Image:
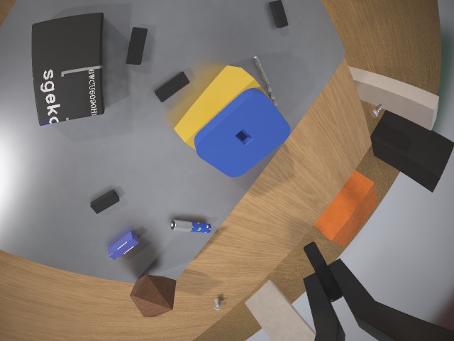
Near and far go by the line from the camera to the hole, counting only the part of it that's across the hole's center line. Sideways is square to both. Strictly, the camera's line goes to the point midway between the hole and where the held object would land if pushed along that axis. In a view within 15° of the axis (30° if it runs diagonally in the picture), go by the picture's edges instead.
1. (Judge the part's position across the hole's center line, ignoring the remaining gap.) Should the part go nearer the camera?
No
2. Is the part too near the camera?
Yes
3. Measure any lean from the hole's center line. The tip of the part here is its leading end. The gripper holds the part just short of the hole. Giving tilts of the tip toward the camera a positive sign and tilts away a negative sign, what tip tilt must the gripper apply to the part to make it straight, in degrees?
-10°
